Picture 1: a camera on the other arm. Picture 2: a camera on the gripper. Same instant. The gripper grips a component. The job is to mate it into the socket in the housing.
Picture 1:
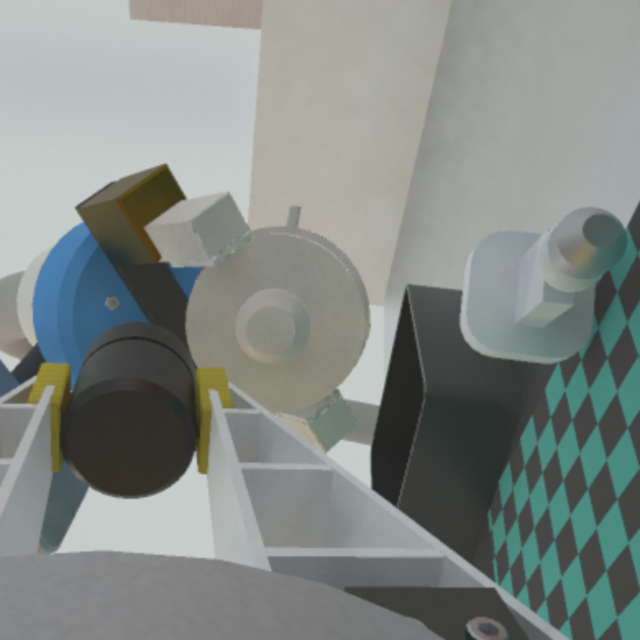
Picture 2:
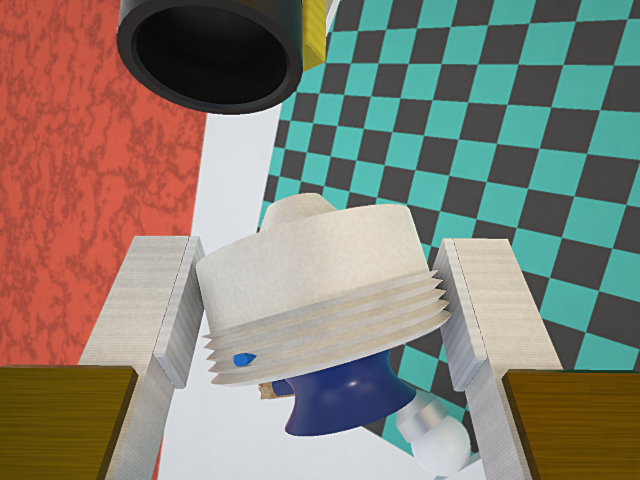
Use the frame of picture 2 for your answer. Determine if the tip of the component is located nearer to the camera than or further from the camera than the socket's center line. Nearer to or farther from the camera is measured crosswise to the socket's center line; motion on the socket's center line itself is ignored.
Further

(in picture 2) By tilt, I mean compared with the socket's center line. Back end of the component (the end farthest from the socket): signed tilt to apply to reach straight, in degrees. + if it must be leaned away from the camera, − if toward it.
-2°

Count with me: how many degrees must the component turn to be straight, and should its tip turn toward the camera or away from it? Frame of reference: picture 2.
2 degrees, away from the camera.

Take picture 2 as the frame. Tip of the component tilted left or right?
Left

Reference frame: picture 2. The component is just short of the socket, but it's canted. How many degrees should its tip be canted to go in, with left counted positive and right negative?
-15°

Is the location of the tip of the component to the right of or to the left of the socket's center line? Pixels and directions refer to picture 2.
Right
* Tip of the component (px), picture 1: [270, 330]
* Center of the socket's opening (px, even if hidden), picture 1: [139, 375]
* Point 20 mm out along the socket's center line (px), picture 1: [144, 347]
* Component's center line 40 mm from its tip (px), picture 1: [281, 312]
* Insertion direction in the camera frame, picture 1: [0.02, 0.40, -0.91]
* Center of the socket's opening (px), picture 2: [214, 67]
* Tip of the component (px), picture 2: [293, 203]
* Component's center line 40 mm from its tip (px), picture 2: [342, 379]
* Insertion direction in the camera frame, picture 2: [-0.02, -0.97, 0.24]
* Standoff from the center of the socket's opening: 12 mm
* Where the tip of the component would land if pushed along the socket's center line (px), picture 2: [293, 156]
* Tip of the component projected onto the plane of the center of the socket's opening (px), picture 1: [275, 346]
